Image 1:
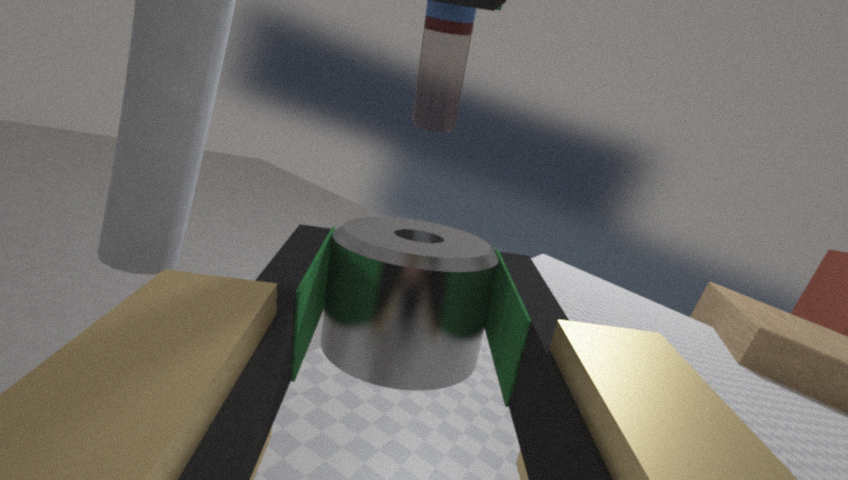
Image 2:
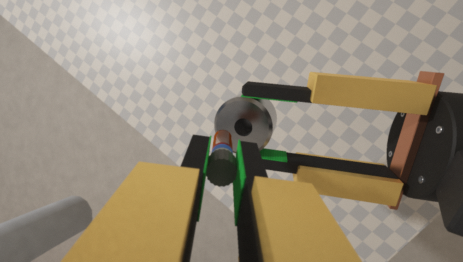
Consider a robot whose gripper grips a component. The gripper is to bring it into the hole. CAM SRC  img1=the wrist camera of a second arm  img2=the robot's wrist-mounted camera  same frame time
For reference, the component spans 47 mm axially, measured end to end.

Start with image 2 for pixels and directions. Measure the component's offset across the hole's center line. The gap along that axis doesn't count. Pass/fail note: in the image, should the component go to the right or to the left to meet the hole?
To the right
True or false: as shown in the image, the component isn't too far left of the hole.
False
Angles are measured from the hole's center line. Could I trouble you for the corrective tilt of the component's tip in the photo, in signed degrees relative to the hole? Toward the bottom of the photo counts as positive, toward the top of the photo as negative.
+3°
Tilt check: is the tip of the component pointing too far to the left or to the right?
left
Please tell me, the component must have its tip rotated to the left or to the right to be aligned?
To the right.
